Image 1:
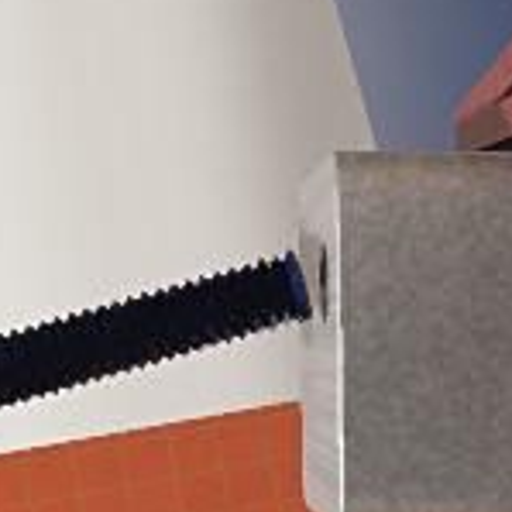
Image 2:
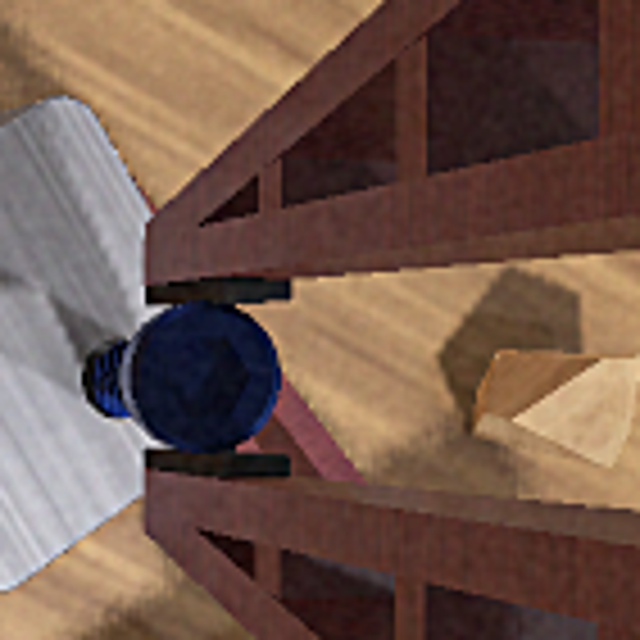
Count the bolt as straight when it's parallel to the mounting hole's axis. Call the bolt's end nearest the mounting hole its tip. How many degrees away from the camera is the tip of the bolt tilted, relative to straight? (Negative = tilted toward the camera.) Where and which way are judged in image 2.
18°
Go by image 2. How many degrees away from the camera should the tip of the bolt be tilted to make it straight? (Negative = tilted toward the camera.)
-18°
